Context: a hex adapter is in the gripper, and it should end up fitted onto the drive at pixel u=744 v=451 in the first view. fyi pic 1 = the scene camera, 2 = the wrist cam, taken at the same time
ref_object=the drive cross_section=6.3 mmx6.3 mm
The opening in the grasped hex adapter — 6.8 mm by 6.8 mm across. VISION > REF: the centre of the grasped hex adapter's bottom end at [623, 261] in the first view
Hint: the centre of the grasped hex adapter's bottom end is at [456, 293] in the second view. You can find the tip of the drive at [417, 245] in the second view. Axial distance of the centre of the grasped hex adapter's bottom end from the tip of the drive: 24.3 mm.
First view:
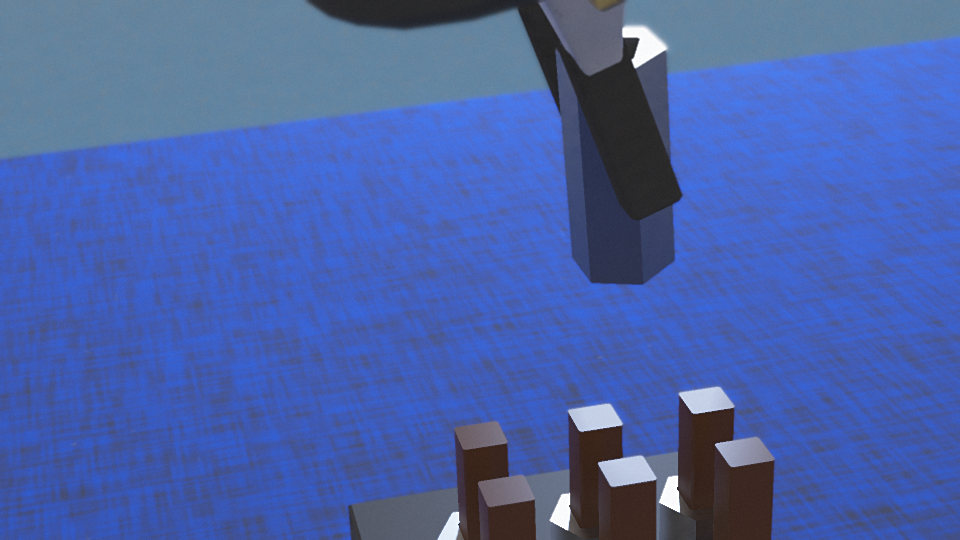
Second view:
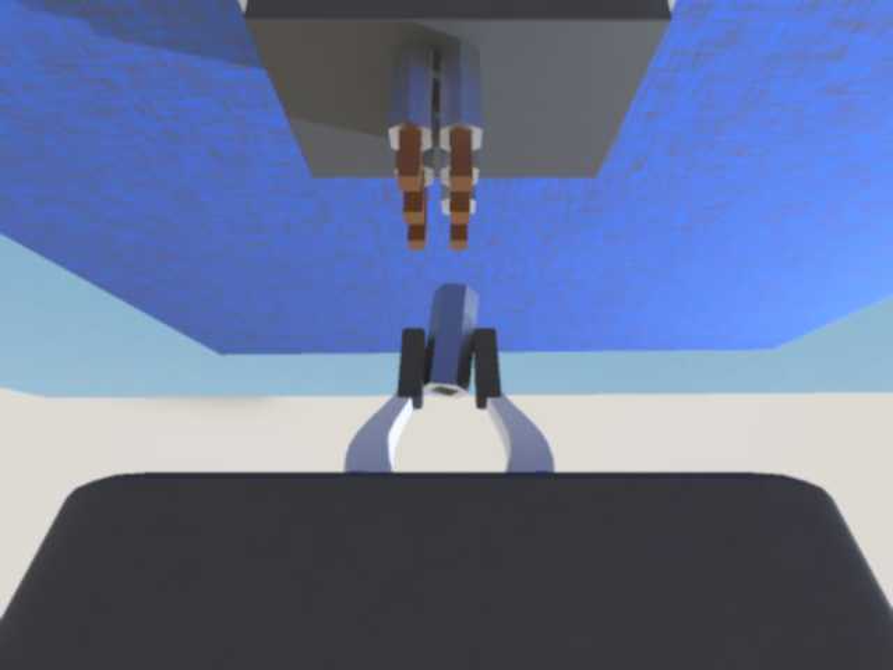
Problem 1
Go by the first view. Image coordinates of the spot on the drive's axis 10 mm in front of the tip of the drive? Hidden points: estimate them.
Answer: [746, 386]
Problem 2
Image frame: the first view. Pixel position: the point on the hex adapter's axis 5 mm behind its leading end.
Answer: [621, 229]
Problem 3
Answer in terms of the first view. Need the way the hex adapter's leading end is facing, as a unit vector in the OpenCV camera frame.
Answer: [0.10, 0.84, 0.53]
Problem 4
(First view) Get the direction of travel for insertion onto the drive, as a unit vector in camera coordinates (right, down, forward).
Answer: [0.04, 0.91, 0.42]
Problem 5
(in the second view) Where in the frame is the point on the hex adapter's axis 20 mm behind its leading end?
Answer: [449, 353]
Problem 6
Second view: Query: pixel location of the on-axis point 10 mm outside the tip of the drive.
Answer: [416, 270]
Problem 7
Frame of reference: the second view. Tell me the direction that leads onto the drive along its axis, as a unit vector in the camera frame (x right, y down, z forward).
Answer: [0.00, -0.94, 0.33]
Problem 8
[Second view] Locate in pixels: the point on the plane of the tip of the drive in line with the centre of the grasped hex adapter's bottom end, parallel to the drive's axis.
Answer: [455, 225]
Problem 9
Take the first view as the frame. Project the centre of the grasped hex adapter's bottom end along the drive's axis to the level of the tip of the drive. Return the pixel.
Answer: [624, 417]
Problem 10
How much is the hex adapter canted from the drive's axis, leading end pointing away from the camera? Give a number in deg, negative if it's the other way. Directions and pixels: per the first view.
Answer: 8
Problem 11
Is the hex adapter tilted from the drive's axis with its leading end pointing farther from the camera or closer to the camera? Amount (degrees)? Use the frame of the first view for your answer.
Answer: 8° farther
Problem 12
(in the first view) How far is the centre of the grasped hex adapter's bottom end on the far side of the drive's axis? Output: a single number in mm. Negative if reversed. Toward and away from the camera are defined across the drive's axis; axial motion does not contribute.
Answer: 8.3
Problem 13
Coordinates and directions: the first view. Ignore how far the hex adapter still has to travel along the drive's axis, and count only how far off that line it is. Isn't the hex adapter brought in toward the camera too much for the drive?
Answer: No
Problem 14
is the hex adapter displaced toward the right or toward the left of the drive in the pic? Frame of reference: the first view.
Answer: toward the left
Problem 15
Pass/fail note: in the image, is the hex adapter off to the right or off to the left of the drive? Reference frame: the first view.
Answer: Off to the left
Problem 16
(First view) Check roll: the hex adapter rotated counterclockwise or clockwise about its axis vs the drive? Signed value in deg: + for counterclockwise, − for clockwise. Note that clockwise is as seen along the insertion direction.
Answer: -26
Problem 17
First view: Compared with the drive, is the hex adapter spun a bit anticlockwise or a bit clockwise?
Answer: clockwise
